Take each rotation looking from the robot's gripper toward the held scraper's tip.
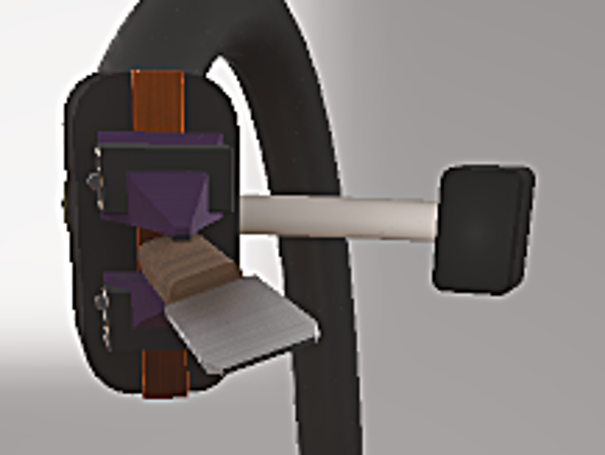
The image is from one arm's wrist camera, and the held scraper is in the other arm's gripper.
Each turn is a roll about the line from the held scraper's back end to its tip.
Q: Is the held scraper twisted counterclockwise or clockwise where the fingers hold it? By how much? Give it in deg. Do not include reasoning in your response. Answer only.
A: clockwise, 17.6°
